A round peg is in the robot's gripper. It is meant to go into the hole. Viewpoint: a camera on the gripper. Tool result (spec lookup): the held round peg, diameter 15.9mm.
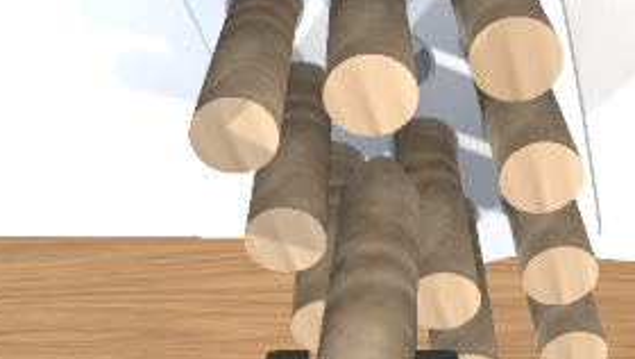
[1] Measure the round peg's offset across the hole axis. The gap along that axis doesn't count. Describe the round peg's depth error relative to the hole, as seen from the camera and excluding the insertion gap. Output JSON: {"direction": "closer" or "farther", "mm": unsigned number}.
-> {"direction": "farther", "mm": 6.5}
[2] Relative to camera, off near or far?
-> Far
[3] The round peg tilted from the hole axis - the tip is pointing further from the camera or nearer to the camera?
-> Further
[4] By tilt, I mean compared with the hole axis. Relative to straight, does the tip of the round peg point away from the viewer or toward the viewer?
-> away
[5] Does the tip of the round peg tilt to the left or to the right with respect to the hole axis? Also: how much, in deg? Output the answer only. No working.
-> Right, 4°
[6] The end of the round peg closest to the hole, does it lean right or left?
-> It leans right.
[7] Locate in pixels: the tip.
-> (381, 173)
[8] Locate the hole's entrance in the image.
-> (397, 66)
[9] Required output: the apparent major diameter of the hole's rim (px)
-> 68 px
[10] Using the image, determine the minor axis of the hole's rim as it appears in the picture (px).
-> 59 px
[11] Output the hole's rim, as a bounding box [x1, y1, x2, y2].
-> [363, 36, 431, 95]
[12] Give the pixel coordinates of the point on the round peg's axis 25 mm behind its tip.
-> (376, 244)
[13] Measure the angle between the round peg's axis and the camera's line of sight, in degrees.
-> 32°
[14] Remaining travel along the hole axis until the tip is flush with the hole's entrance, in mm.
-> 37.4 mm
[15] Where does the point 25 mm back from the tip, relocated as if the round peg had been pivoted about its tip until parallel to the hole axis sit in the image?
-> (385, 247)
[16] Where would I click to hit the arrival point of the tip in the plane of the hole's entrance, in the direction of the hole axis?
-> (377, 90)
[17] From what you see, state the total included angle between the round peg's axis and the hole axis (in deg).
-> 4°
